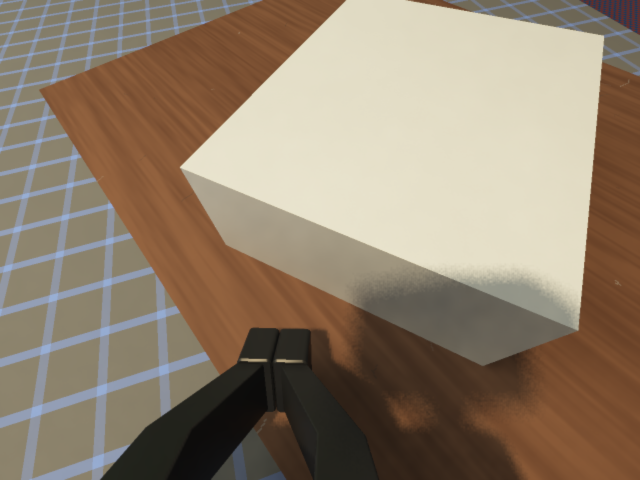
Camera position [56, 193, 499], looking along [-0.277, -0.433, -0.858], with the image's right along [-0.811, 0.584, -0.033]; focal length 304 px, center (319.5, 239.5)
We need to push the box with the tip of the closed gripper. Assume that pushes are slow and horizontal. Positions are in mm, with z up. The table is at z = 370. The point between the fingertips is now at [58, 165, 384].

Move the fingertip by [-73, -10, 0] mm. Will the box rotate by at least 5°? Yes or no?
Yes

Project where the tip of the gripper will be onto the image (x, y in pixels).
[407, 231]
